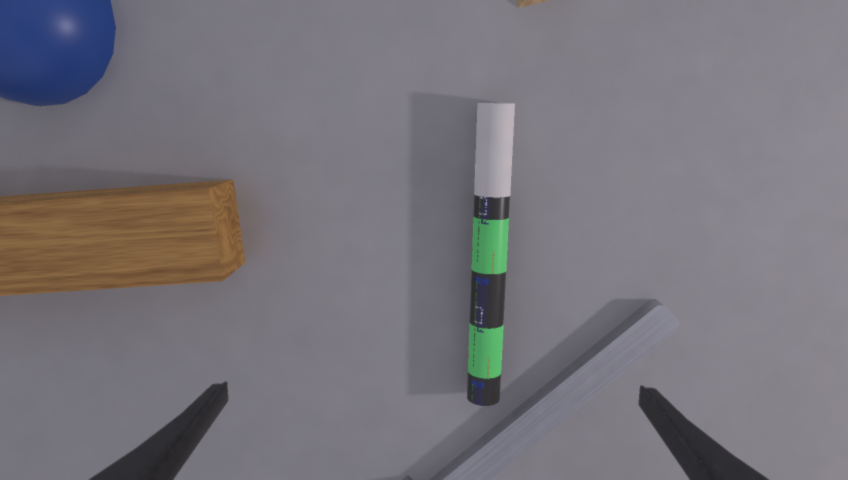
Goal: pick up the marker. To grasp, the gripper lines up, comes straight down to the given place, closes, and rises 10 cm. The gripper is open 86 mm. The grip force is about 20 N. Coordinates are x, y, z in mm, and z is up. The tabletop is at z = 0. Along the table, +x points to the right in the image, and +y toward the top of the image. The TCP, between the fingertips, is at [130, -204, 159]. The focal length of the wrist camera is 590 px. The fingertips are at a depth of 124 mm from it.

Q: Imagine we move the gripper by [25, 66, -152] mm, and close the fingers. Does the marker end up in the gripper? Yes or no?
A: No

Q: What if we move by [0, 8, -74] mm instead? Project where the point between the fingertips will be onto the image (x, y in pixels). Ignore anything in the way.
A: [433, 263]

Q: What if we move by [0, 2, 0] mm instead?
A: [432, 384]
